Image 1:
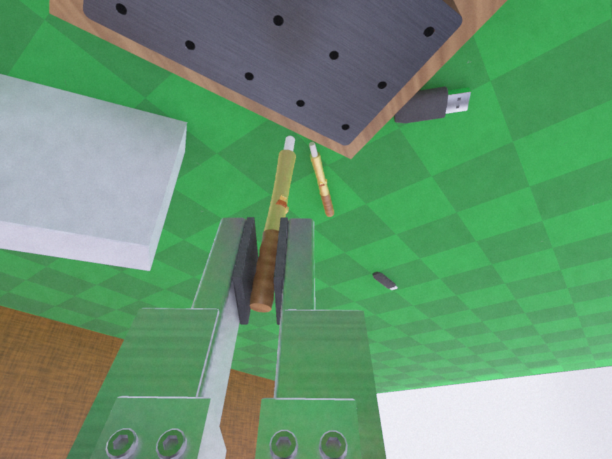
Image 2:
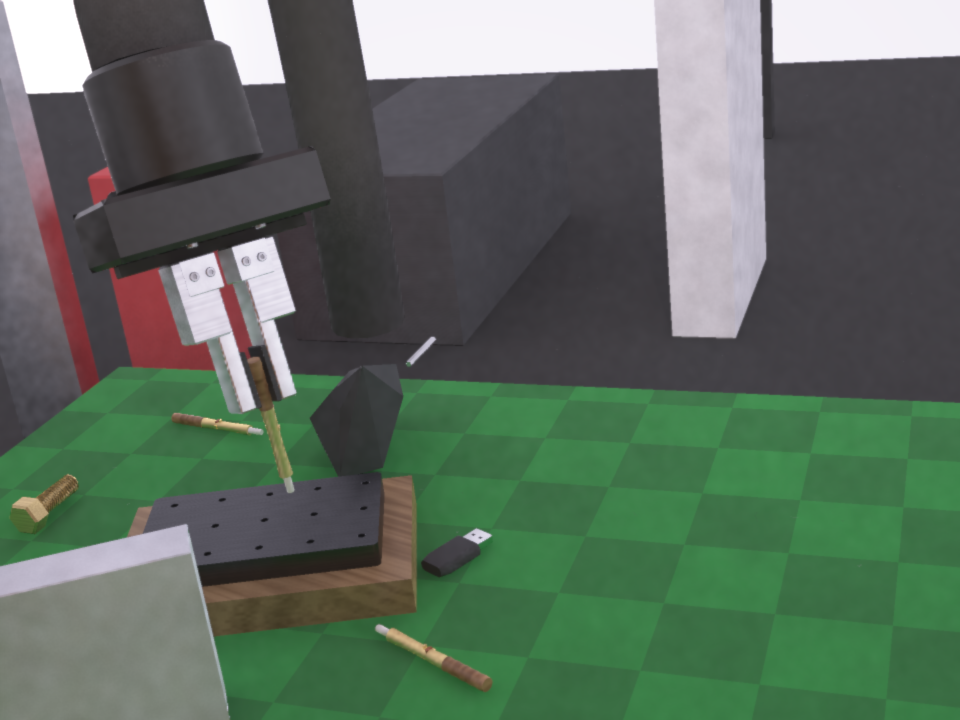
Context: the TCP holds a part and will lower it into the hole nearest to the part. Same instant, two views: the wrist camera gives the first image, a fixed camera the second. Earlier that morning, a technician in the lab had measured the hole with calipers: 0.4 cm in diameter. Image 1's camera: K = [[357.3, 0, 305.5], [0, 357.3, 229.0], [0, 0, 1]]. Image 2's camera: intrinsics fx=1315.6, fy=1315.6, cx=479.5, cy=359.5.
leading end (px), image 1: (290, 139)
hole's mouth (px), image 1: (300, 103)
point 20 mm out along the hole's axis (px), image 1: (299, 132)
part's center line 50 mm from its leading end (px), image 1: (272, 240)
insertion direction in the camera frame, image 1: [0.01, -0.82, 0.57]
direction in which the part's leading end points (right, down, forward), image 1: [0.10, -0.82, 0.57]
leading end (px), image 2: (290, 491)
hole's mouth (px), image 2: (310, 541)
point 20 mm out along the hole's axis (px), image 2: (303, 507)
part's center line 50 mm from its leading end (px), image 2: (265, 403)
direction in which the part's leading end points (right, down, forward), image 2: [0.18, 0.88, 0.44]
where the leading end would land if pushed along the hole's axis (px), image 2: (300, 540)
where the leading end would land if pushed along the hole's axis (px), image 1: (292, 96)
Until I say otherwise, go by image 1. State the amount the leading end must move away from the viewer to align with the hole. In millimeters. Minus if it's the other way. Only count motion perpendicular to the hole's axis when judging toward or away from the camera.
3.7
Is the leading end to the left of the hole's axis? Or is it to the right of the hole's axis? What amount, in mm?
left, 3.7 mm
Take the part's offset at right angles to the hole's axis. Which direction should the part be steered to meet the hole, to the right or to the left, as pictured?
It should be steered to the right.
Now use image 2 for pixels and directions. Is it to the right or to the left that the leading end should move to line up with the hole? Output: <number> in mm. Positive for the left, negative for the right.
-4.7
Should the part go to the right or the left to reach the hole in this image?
The right
